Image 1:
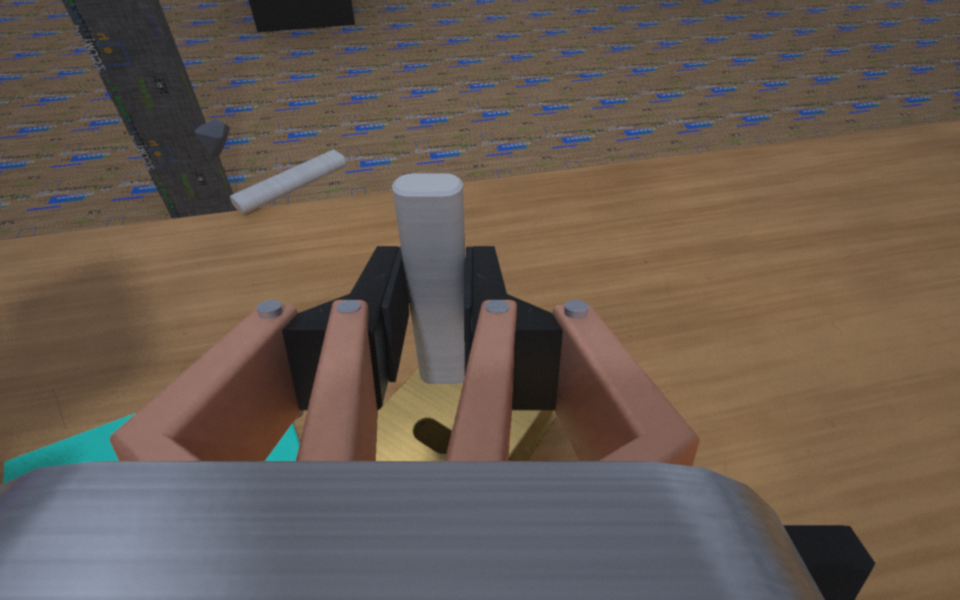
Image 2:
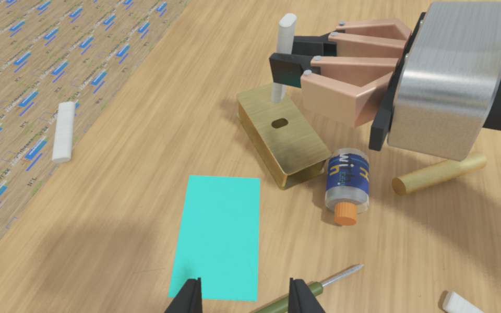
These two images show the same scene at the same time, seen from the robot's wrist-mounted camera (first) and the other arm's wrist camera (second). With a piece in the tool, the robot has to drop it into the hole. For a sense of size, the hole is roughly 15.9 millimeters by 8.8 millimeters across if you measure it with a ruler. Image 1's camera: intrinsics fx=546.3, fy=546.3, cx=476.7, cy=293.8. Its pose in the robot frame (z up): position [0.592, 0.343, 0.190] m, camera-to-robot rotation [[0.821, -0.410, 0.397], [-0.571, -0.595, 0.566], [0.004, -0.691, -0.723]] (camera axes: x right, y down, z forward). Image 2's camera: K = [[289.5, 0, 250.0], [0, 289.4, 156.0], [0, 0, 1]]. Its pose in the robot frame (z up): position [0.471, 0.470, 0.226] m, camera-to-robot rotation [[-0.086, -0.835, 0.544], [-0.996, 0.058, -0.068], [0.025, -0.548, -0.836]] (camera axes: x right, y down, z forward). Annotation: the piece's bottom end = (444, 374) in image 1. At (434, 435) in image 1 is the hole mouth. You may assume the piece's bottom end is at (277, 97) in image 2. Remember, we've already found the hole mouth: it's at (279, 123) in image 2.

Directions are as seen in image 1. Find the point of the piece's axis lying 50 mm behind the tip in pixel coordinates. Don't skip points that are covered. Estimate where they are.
(433, 250)
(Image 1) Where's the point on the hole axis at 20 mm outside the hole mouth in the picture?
(431, 401)
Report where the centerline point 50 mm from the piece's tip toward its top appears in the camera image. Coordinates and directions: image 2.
(284, 45)
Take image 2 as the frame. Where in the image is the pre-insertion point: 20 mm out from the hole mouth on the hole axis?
(282, 107)
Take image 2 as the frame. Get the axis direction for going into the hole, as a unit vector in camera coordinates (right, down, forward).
[-0.03, 0.55, 0.84]
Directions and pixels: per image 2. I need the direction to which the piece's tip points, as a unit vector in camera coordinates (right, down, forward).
[-0.01, 0.54, 0.84]
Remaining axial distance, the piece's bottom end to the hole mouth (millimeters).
24.6 mm
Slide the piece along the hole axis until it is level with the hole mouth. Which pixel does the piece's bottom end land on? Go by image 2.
(275, 117)
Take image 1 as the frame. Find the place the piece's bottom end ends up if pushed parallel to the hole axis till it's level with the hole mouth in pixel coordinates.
(447, 417)
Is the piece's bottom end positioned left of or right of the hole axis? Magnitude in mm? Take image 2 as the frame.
left, 5.0 mm
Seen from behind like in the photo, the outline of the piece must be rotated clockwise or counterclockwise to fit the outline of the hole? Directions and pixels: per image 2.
clockwise
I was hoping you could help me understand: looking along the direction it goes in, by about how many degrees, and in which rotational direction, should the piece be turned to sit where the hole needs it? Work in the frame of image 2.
34.5° clockwise
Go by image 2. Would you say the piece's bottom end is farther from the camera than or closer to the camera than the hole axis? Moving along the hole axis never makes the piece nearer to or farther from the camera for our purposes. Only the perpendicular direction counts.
farther
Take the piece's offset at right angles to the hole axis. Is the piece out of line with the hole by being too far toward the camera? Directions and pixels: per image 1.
No
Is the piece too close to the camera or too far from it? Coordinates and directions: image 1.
Too far
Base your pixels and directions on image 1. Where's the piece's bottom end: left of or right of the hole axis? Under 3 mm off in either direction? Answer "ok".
right
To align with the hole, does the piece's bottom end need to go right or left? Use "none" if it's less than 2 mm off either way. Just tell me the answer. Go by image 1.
left
